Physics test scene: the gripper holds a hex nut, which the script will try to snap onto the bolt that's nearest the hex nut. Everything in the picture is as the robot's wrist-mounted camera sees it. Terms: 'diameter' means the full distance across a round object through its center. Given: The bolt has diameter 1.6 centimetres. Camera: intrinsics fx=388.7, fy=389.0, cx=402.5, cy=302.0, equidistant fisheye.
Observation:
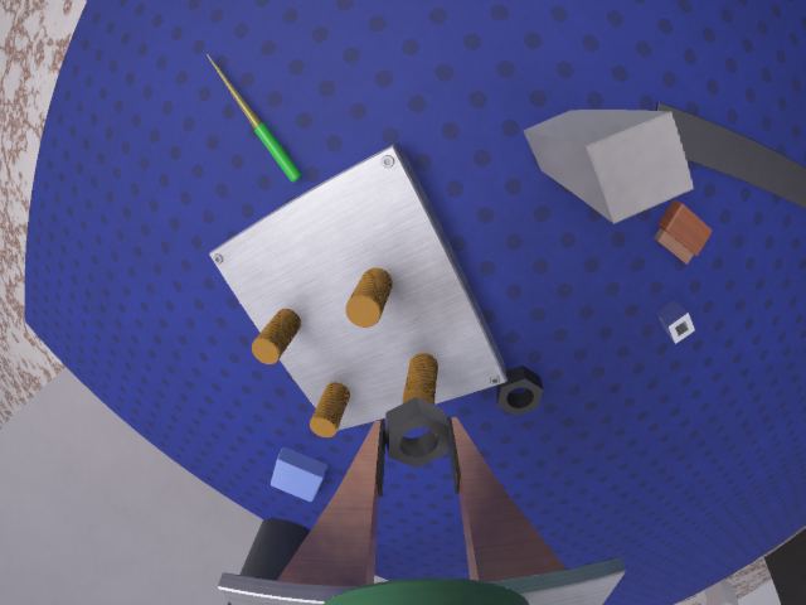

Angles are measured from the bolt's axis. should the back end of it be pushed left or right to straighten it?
left
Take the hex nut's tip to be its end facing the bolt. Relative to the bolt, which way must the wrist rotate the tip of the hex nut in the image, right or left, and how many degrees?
Right, 15.6 degrees
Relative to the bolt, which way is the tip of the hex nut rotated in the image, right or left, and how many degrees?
Left, 15.6 degrees
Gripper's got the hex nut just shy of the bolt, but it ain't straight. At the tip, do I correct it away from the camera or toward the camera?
Toward
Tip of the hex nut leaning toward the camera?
No
